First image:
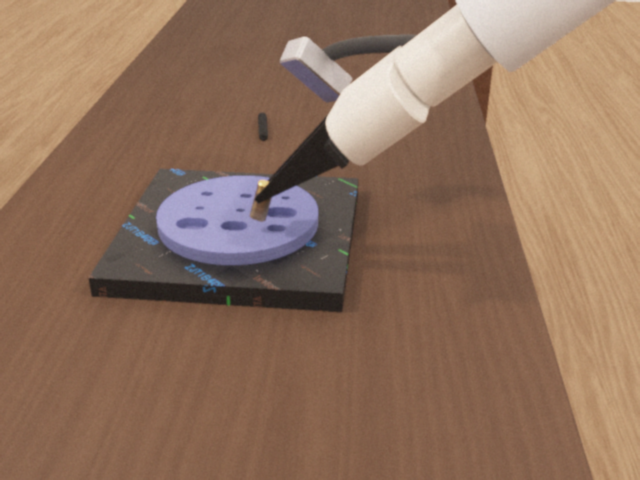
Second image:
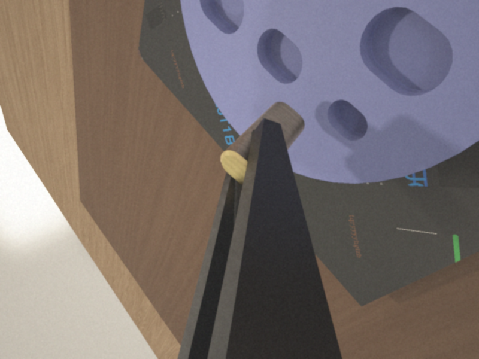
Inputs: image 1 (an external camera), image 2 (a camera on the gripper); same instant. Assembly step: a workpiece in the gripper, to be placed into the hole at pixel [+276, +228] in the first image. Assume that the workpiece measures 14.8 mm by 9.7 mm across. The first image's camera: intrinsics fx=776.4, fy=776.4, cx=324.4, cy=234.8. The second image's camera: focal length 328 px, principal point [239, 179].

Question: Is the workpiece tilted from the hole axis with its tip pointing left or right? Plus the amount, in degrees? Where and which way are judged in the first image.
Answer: left, 15 deg

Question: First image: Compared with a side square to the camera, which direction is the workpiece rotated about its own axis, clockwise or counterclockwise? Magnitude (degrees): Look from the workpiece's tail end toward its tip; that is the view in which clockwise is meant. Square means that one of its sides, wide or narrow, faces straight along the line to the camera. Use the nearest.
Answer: clockwise, 9 deg

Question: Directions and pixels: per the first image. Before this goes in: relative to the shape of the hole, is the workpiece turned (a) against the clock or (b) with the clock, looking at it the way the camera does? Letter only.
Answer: b

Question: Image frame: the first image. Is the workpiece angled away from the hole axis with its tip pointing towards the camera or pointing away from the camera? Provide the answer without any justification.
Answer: away

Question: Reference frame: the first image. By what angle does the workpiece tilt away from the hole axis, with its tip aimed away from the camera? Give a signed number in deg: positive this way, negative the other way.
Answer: 5

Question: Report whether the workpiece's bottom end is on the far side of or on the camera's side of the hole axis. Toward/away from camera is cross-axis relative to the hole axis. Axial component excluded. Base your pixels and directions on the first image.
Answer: camera's side

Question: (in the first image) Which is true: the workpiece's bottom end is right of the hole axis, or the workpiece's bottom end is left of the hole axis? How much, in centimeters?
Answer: left, 1.6 cm

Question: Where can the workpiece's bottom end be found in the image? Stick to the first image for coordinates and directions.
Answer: [257, 218]

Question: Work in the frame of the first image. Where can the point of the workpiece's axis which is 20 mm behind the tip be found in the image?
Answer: [262, 199]

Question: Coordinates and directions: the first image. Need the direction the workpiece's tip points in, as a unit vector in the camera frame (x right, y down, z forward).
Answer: [-0.27, 0.80, 0.54]

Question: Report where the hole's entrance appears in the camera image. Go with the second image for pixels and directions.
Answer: [346, 120]

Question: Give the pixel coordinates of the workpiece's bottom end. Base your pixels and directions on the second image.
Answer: [288, 117]

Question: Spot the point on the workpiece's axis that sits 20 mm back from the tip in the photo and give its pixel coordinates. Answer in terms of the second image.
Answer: [263, 144]

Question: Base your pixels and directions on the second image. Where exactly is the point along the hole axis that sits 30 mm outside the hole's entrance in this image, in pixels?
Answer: [298, 146]

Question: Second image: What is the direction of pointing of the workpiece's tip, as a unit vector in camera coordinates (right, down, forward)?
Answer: [0.51, -0.58, 0.64]

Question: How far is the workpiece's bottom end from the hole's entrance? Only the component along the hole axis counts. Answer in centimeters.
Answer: 1.3 cm

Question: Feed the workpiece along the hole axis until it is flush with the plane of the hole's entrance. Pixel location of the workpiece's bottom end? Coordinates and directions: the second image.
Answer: [308, 108]

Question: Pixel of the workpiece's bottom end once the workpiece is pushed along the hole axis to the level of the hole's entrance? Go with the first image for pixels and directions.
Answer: [257, 231]

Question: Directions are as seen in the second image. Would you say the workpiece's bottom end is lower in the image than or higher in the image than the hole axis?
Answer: higher

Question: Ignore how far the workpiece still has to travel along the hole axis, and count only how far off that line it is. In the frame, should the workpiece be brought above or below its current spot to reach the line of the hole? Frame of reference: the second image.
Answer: Below
